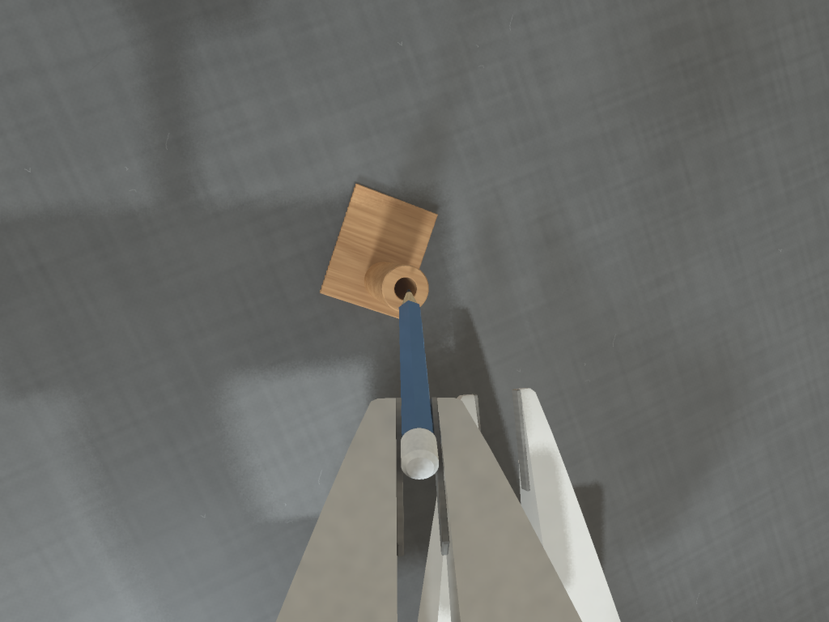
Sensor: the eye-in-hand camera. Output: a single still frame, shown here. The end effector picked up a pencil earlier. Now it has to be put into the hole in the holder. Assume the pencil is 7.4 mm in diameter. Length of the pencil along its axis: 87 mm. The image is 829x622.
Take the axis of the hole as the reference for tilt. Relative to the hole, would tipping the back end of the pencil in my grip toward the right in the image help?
Yes
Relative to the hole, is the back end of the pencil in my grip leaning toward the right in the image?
No
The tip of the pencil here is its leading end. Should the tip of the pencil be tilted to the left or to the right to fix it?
The tip should be tilted to the left.
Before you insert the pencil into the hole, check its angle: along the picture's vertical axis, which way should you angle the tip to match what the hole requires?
Down
